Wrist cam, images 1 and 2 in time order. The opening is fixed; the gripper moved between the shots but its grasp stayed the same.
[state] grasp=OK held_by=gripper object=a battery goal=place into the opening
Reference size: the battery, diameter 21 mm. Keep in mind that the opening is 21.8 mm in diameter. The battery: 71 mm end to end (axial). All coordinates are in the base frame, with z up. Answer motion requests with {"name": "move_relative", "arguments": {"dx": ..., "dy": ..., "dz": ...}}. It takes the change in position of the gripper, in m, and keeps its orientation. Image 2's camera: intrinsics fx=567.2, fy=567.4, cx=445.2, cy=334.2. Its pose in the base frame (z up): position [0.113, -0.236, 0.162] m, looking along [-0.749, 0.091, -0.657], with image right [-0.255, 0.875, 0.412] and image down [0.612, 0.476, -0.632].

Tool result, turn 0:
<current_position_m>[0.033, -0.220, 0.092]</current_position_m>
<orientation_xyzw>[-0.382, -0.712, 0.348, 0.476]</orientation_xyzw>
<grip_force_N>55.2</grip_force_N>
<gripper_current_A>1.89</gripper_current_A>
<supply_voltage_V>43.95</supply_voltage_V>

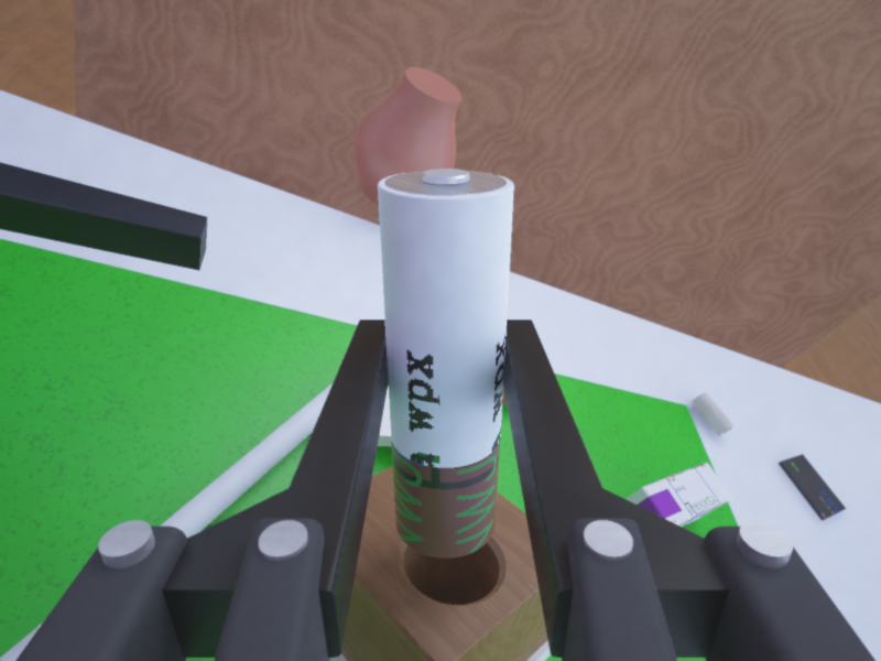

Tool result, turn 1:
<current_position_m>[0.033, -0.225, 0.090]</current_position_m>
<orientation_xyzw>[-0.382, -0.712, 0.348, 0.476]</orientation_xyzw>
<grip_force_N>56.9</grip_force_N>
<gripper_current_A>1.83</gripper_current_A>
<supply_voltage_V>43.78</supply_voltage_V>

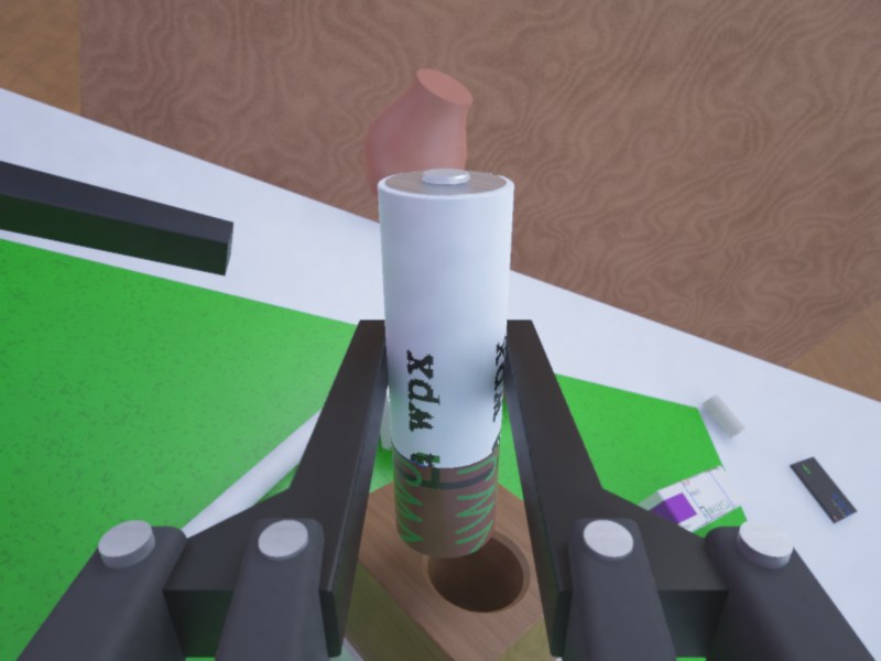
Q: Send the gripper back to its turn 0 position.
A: {"name": "move_relative", "arguments": {"dx": 0.000, "dy": 0.005, "dz": 0.002}}

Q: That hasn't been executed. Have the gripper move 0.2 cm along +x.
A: {"name": "move_relative", "arguments": {"dx": 0.002, "dy": 0.000, "dz": 0.000}}

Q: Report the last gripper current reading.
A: 1.83 A
